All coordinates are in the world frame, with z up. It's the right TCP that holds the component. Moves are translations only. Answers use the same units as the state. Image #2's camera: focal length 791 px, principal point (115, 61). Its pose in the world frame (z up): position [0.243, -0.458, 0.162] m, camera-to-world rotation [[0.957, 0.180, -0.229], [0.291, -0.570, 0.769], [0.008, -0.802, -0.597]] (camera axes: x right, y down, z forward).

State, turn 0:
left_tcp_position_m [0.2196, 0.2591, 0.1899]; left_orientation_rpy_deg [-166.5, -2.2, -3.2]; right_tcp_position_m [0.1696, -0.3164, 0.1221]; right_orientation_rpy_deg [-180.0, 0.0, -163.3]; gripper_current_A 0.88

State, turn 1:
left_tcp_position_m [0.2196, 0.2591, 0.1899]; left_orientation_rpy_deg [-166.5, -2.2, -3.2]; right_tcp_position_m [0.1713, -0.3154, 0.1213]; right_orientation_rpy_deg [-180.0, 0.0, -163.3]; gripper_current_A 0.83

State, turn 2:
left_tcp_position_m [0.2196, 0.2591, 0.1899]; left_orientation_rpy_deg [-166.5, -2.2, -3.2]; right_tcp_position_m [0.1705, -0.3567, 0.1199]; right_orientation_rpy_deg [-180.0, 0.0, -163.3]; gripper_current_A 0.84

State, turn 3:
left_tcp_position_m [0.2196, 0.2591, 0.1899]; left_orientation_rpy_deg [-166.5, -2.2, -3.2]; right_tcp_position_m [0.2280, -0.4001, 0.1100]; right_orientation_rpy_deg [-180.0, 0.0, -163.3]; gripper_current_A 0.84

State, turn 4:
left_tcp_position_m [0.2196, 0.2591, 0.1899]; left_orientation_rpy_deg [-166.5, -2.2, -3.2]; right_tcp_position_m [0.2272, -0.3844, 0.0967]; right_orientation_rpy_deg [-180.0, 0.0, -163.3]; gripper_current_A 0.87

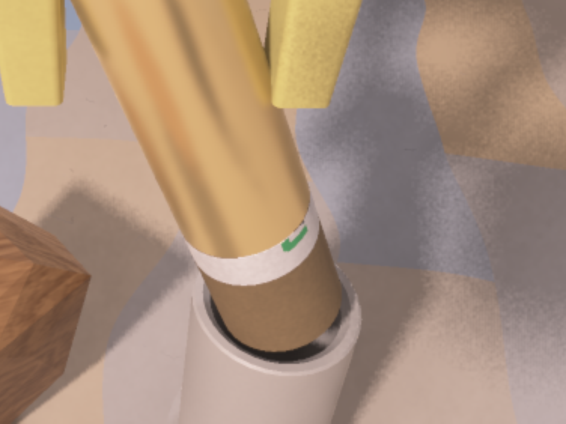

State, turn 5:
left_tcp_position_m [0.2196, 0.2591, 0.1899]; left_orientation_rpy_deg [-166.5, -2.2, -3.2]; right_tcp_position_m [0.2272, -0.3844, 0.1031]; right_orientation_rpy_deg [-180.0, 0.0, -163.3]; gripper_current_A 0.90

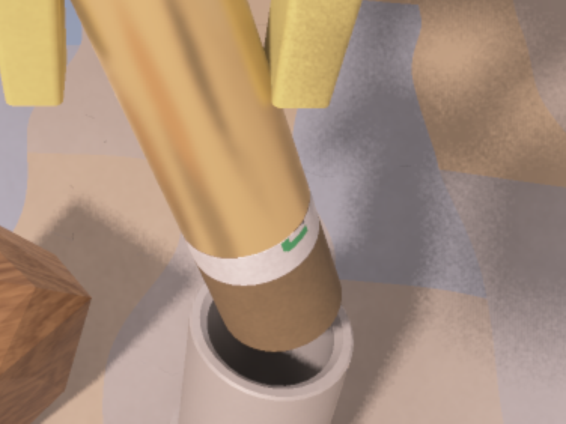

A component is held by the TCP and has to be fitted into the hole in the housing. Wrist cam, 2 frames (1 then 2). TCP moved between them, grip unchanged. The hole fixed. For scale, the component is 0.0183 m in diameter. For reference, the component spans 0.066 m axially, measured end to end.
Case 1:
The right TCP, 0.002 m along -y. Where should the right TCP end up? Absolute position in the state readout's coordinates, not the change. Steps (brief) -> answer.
Now at [0.2272, -0.3844, 0.1031]
Move by [0.0000, -0.0020, 0.0000]
x: 0.2272 + 0.0000 = 0.2272
y: -0.3844 - 0.0020 = -0.3864
z: 0.1031 + 0.0000 = 0.1031
Answer: [0.2272, -0.3864, 0.1031]
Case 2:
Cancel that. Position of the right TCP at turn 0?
[0.1696, -0.3164, 0.1221]
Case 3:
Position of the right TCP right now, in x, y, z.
[0.2272, -0.3844, 0.1031]
